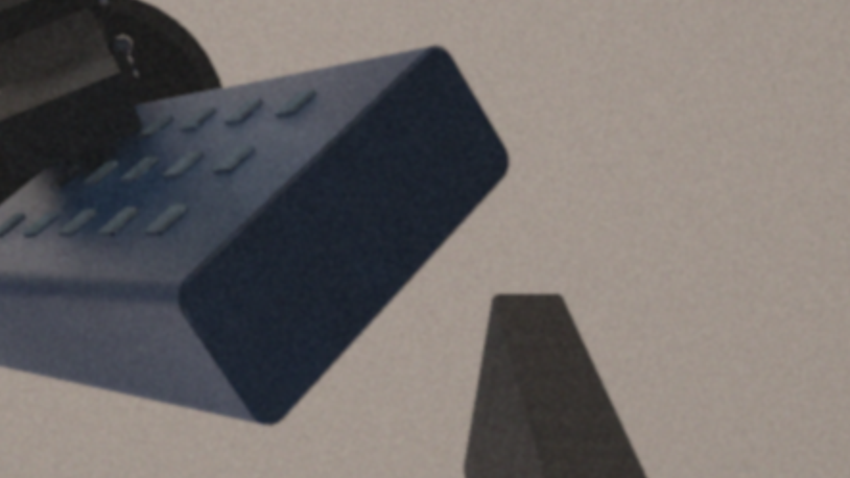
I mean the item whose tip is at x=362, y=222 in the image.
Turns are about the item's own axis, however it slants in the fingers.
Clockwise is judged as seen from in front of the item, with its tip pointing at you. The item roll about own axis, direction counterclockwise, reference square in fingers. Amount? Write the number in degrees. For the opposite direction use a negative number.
12
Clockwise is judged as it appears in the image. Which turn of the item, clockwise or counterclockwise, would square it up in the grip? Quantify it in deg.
12° clockwise
